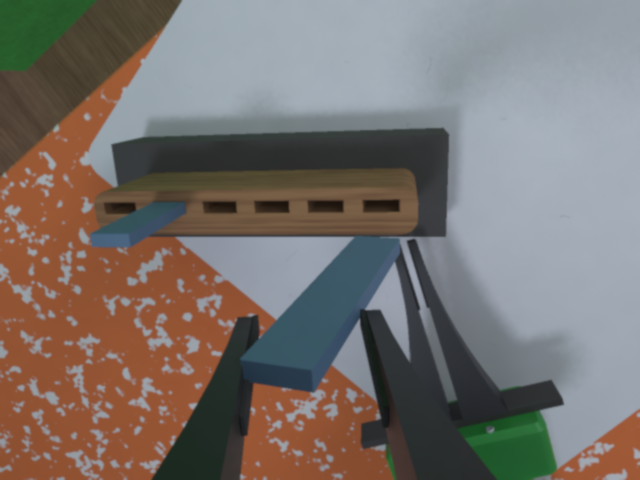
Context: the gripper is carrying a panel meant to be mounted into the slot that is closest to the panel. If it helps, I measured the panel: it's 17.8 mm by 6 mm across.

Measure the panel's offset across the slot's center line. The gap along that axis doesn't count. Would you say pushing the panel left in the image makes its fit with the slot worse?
No
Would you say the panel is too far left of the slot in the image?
No
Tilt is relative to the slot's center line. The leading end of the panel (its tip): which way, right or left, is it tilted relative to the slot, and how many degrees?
Right, 11°
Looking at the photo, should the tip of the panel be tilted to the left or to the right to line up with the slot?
To the left.
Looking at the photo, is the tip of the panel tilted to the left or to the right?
To the right.
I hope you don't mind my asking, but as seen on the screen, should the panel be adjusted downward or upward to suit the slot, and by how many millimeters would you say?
Upward, 2 mm
